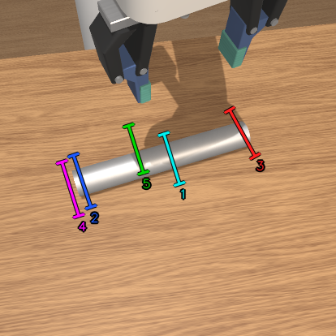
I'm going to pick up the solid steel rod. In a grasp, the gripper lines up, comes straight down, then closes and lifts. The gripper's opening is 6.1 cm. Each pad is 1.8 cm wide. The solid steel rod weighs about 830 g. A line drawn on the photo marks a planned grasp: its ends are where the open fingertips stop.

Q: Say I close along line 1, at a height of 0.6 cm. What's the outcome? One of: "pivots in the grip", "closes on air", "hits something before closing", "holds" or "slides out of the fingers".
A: holds
